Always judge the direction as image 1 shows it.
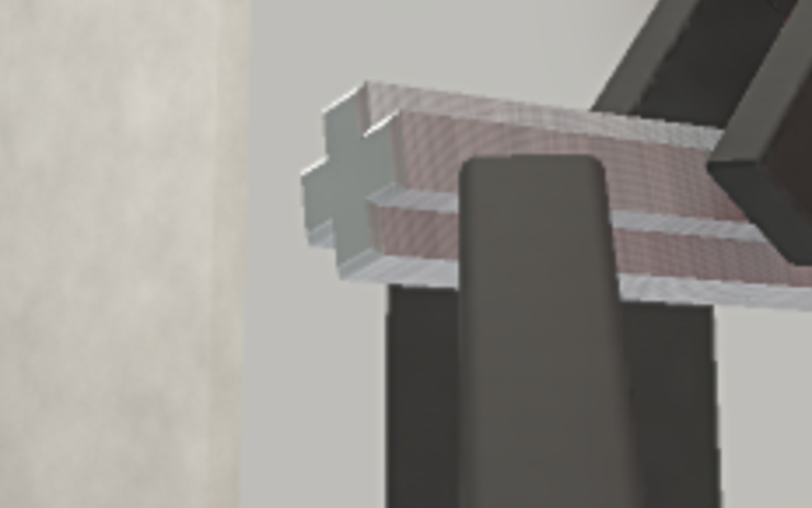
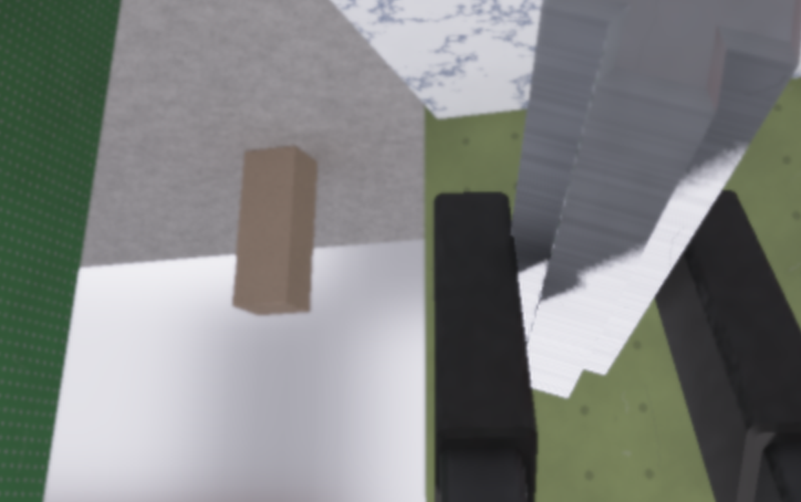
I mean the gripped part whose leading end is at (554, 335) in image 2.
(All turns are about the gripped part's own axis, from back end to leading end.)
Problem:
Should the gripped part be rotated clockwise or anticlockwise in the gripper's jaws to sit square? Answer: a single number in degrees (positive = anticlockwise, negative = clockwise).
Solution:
-17
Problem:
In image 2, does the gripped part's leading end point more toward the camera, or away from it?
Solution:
away
